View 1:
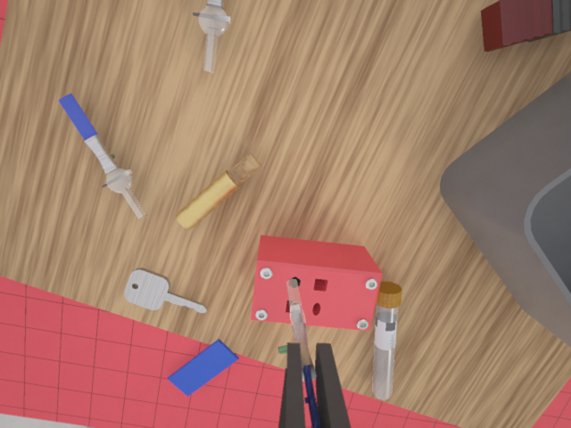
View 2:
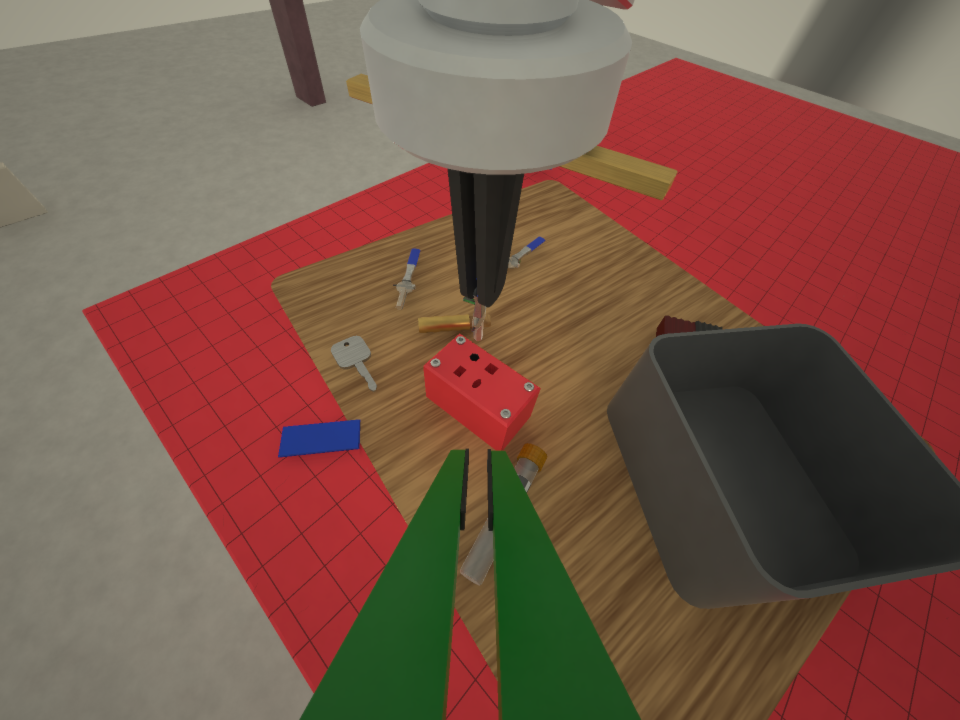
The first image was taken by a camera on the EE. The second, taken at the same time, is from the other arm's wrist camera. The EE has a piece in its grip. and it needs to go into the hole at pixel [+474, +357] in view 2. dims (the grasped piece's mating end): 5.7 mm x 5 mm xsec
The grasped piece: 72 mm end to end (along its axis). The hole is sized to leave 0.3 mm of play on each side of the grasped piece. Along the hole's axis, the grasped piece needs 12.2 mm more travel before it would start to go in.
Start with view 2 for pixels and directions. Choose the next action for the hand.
Tilt the piece's tail end 11° away from the camera, pivoting on its leading end. Turn it 18° clockwise, as seen from its tail end. Move the piece 1.1 mm left and 6.3 mm towards the camera. Then slide it straight in.
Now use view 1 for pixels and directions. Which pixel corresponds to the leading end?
(291, 283)
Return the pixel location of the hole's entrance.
(294, 282)
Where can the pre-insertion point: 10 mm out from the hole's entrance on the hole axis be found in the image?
(295, 292)
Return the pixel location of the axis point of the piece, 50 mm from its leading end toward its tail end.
(307, 375)
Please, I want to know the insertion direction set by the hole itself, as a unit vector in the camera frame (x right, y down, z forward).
[-0.02, -0.28, 0.96]
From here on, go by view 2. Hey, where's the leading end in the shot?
(478, 337)
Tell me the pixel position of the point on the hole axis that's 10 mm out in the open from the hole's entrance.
(475, 347)
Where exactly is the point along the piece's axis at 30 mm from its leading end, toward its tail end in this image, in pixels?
(479, 311)
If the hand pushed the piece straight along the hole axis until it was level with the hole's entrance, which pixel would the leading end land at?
(476, 349)
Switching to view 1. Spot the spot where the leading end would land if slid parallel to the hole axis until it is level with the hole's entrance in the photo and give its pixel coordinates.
(290, 271)
